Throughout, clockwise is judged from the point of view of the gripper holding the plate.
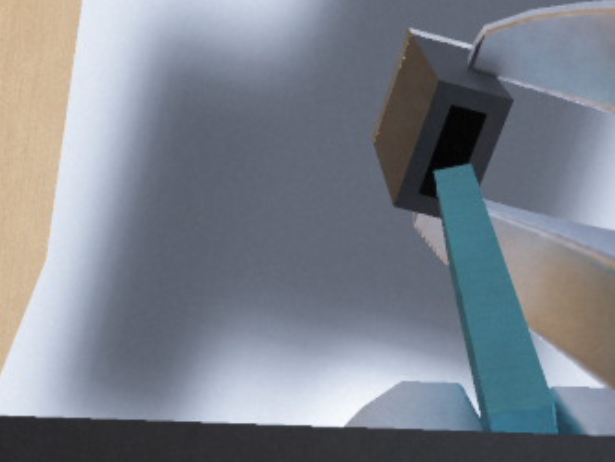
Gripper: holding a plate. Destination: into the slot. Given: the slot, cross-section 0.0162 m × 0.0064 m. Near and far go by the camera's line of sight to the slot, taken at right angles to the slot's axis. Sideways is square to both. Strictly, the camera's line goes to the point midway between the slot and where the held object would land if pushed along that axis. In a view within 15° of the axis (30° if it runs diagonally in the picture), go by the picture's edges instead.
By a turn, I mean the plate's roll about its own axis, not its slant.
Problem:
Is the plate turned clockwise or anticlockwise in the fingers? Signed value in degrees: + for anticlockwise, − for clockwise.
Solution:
+15.2
